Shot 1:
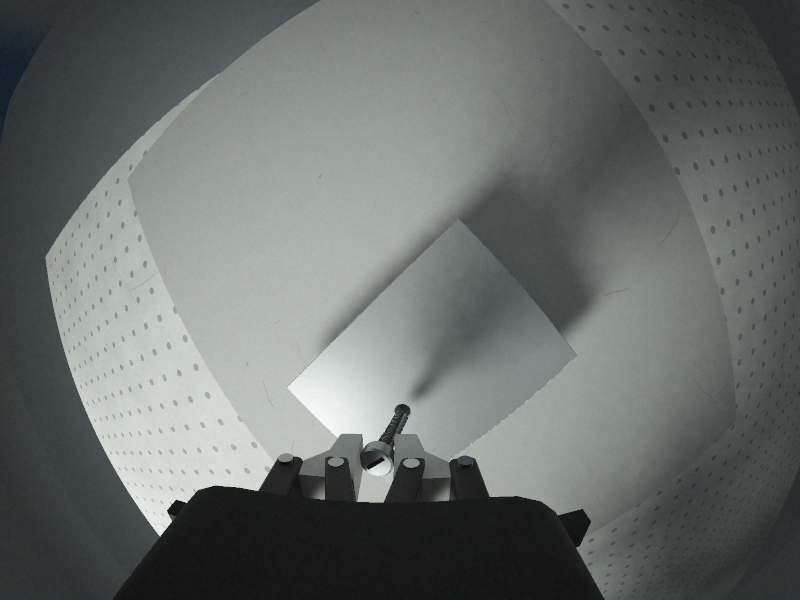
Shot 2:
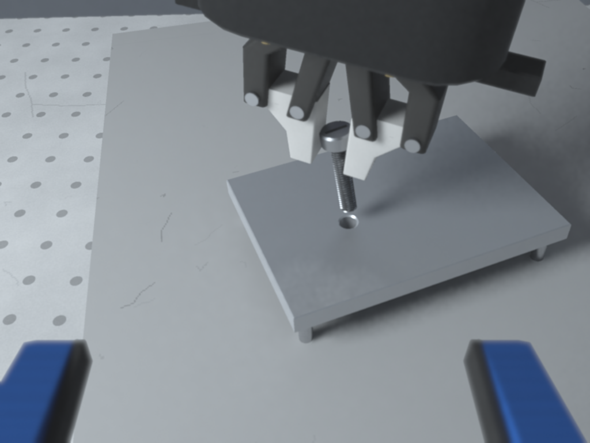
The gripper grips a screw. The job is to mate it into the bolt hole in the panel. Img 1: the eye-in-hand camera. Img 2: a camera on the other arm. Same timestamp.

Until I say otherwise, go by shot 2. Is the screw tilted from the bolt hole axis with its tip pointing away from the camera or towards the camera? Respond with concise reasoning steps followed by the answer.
Tip at (348, 207)
30 mm back along its center line: (337, 136)
If it were straight, that would be at (349, 138)
The difference has a component of 2.5 px away from the camera
At about 1.84 px/mm, that's 2.5 / 1.84 = 1.4 mm
Its rear end leans asin(1.4 / 30) = 3° that way, so its tip points towards the camera
Answer: Towards
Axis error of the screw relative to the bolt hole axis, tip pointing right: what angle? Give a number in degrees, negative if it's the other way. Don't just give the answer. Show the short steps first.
Tip at (348, 207)
30 mm back along its center line: (337, 136)
If it were straight, that would be at (349, 138)
The difference has a component of 11.7 px left
At about 3.11 px/mm, that's 11.7 / 3.11 = 3.8 mm
Its rear end leans asin(3.8 / 30) = 7° that way, so its tip points right
Answer: +7
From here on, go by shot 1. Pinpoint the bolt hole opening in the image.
(402, 411)
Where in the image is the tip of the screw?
(400, 416)
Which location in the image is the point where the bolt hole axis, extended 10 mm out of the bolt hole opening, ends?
(400, 422)
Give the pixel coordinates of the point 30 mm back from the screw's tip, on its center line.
(377, 458)
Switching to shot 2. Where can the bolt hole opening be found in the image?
(348, 221)
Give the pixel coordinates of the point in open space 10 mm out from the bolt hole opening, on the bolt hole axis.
(348, 201)
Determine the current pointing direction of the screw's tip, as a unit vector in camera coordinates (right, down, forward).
[0.18, 0.74, 0.64]
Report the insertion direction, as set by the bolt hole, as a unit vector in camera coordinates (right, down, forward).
[0.06, 0.72, 0.69]
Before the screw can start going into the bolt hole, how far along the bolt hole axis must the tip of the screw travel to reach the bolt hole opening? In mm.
6.3 mm
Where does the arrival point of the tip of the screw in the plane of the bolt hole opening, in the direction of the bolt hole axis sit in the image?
(348, 220)
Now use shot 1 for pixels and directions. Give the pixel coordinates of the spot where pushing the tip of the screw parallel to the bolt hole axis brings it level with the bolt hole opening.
(402, 409)
